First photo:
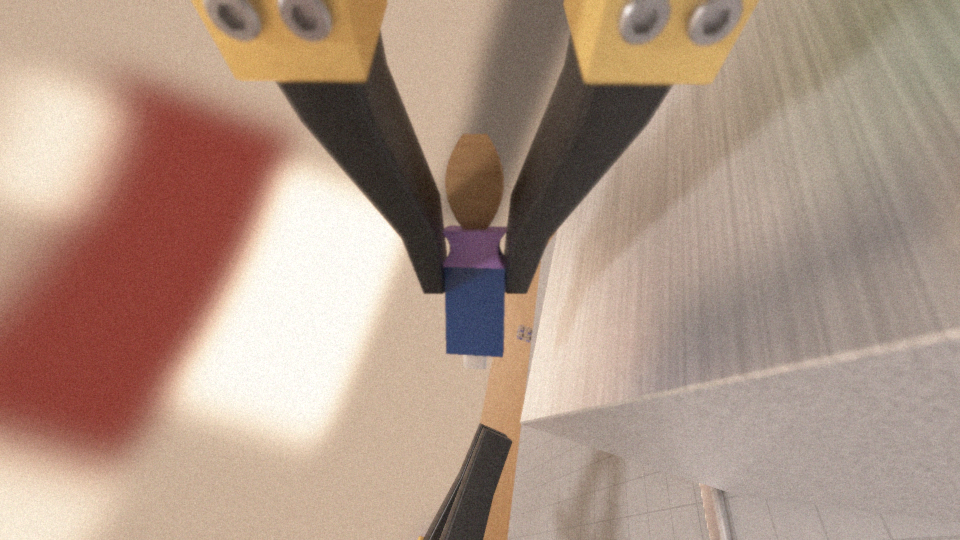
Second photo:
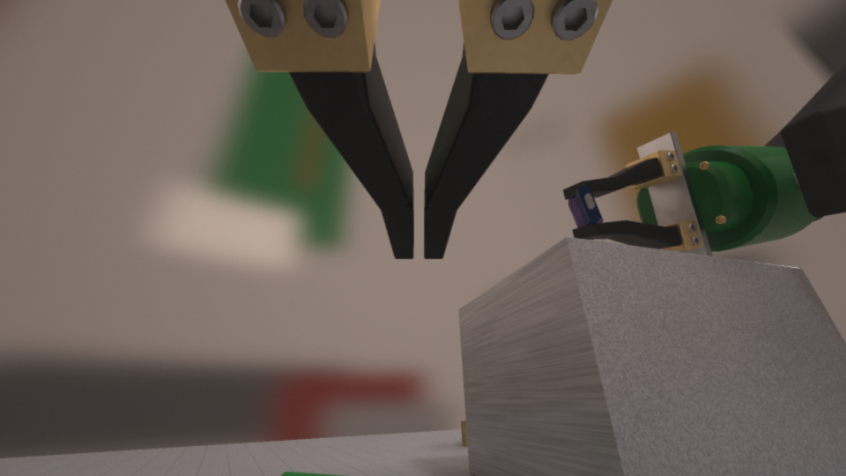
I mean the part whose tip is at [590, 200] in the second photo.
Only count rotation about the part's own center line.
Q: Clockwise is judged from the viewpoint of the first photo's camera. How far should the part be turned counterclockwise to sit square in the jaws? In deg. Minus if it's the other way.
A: 8
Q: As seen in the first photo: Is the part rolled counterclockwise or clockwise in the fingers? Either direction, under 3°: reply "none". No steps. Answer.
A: clockwise
